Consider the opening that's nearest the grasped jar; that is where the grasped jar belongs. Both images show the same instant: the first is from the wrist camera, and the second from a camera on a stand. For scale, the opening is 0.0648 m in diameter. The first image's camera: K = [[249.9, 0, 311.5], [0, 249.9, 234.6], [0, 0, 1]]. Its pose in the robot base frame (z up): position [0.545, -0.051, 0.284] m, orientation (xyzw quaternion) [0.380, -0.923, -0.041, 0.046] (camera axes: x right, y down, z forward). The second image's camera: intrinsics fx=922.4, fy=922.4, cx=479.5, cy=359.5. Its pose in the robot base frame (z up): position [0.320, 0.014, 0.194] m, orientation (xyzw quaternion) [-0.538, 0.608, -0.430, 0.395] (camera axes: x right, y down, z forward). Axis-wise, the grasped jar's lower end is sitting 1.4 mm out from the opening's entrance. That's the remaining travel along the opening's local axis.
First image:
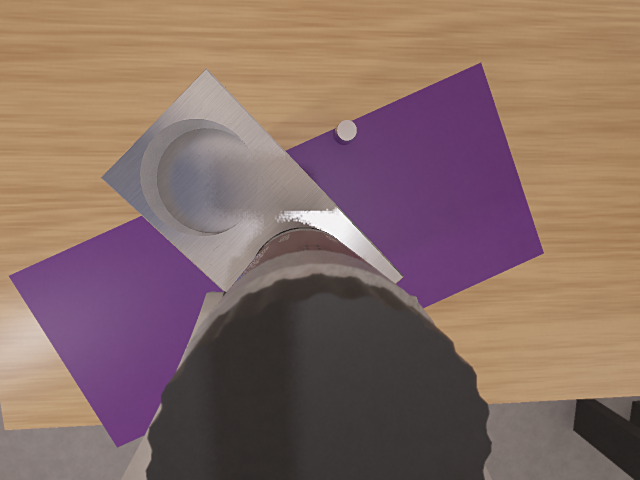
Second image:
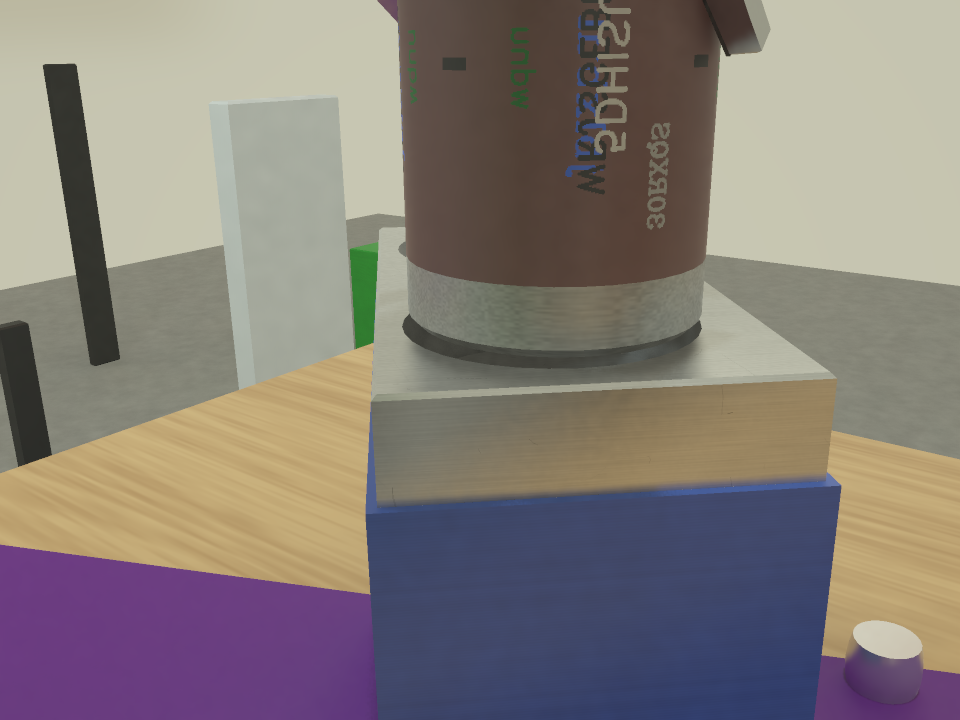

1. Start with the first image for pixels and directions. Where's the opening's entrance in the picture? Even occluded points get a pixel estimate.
(303, 280)

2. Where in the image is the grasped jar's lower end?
(304, 280)

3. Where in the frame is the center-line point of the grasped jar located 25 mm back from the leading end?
(306, 295)

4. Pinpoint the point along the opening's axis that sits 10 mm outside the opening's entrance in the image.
(304, 286)

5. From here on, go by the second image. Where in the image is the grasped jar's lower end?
(553, 314)

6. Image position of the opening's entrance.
(550, 320)

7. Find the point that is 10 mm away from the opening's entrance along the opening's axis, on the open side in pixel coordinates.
(550, 275)

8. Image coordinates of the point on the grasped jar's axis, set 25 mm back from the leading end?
(555, 199)

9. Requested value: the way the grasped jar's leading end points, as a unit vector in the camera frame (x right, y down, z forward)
[0.01, 0.95, 0.32]

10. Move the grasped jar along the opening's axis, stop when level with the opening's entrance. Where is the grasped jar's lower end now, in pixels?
(553, 320)

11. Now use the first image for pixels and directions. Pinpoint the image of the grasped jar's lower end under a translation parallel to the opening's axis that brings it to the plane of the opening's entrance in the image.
(304, 280)

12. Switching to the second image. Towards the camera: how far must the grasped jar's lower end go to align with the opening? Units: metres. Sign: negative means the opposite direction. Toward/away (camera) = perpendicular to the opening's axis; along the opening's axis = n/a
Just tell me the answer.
0.0001

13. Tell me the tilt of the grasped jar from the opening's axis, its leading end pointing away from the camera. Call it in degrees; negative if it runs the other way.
0

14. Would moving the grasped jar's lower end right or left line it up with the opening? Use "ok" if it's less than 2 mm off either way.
ok
